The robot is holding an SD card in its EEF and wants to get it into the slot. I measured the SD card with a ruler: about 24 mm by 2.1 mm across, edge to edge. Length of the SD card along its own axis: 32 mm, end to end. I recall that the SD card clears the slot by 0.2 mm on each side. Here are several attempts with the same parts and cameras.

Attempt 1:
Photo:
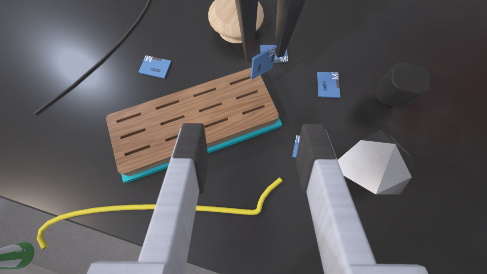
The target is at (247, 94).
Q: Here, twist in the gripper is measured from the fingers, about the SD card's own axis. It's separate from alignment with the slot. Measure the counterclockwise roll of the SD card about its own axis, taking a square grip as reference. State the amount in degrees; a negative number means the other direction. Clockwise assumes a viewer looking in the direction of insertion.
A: 20

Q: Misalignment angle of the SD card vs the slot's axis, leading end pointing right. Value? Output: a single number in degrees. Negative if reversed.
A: -1

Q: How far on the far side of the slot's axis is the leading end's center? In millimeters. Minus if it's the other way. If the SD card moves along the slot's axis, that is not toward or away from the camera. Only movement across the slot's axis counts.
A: 11.6

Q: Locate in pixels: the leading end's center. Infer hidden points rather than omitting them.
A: (261, 73)

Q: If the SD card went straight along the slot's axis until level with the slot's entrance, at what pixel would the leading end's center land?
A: (259, 85)

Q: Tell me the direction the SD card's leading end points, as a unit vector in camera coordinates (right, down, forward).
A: [-0.03, 0.33, 0.94]

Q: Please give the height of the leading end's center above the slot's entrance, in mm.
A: 22.9 mm

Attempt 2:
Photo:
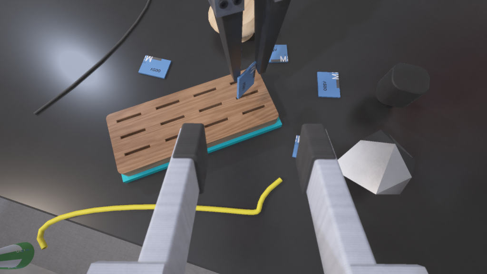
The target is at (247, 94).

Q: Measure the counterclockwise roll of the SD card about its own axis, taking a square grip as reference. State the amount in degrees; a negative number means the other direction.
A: 29

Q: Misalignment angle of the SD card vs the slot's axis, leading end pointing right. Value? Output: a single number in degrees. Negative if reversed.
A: -2

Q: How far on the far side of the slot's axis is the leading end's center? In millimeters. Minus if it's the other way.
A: -3.3

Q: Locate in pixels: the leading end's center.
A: (245, 90)

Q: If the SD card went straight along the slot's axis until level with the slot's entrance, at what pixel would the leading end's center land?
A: (245, 97)

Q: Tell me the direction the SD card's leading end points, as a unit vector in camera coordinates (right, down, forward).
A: [-0.04, 0.40, 0.92]

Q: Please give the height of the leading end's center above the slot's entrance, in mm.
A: 13.6 mm

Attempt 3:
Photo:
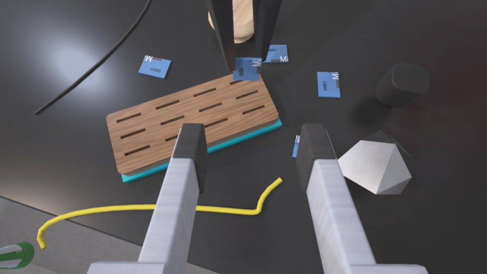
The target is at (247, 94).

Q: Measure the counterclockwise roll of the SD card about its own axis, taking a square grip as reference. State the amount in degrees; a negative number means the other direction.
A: -21

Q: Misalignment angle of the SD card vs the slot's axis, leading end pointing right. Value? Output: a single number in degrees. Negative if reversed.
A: -1

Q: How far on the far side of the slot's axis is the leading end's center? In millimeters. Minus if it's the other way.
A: 1.2

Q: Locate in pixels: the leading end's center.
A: (246, 79)

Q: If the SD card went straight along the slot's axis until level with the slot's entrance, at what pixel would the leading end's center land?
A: (245, 93)

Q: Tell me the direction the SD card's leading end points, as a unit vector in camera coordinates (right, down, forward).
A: [-0.02, 0.32, 0.95]

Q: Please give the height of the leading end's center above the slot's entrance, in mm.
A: 26.7 mm

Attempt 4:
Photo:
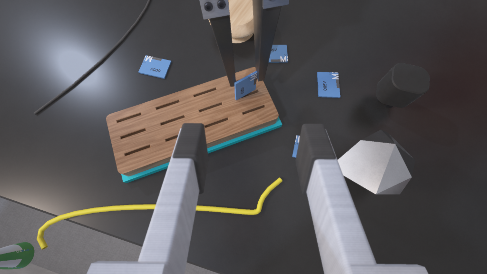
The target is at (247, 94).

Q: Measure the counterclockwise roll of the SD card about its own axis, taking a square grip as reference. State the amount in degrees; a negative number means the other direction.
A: 20

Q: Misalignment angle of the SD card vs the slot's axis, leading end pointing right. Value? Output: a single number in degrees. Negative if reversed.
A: -1

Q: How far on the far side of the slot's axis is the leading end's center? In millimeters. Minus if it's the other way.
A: 0.0

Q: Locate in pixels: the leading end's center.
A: (245, 94)

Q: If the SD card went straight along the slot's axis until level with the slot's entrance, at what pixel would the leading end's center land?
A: (245, 94)

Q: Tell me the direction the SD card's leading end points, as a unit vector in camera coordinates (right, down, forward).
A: [-0.01, 0.32, 0.95]

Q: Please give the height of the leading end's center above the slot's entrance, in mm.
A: 0.3 mm

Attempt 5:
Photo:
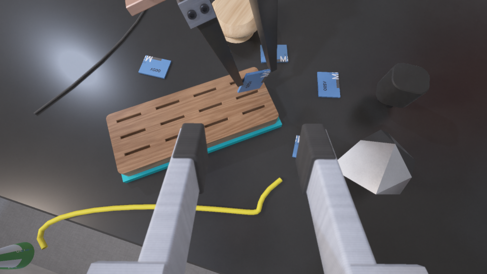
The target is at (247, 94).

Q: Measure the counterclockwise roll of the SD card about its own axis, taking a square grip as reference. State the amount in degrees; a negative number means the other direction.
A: -2

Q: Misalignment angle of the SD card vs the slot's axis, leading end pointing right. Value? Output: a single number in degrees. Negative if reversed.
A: -15

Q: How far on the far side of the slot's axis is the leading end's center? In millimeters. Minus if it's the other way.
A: -1.6

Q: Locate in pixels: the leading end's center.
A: (248, 89)

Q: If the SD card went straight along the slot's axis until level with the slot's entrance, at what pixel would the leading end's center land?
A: (248, 95)

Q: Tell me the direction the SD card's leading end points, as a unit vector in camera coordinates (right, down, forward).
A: [-0.26, 0.31, 0.91]

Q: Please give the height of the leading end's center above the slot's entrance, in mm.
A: 12.7 mm

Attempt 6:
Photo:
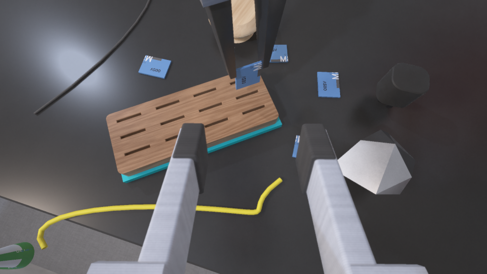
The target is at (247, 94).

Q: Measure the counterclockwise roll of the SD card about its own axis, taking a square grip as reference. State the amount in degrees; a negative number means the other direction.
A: 0

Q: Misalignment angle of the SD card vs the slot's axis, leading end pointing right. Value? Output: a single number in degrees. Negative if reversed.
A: 0

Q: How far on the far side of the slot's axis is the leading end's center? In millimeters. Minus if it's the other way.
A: 0.0

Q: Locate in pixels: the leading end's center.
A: (247, 85)

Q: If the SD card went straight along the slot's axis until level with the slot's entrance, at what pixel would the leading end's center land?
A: (247, 94)

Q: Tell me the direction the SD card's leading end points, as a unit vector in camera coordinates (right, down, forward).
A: [0.00, 0.32, 0.95]

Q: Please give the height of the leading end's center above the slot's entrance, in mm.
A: 18.7 mm

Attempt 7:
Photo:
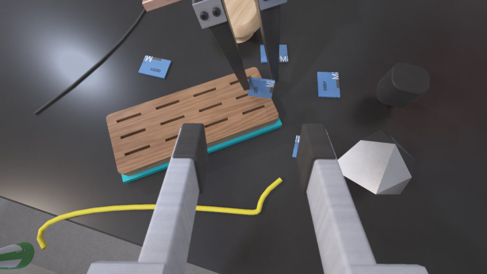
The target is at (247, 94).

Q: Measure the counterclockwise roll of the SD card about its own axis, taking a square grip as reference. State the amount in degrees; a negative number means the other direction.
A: -20

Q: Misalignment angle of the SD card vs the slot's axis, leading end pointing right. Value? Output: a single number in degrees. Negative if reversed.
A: 0

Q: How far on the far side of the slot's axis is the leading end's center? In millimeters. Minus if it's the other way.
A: -2.2

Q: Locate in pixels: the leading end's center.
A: (259, 96)

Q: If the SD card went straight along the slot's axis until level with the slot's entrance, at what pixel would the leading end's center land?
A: (259, 97)

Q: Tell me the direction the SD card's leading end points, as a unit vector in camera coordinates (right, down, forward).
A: [0.00, 0.32, 0.95]

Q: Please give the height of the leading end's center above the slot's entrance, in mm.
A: 2.5 mm

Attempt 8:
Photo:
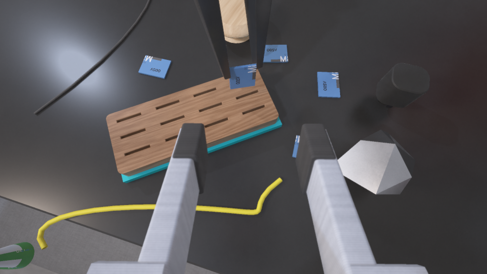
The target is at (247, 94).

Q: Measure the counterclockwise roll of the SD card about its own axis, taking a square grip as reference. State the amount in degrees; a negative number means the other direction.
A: -11

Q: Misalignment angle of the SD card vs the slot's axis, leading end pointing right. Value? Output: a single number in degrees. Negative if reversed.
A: 0

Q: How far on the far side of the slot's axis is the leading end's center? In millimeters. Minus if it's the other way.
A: -1.4

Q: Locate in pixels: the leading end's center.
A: (242, 86)

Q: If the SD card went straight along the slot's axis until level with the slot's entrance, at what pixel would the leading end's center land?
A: (242, 95)

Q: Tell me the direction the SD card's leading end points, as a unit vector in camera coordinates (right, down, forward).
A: [-0.01, 0.35, 0.94]

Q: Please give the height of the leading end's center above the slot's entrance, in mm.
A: 18.0 mm
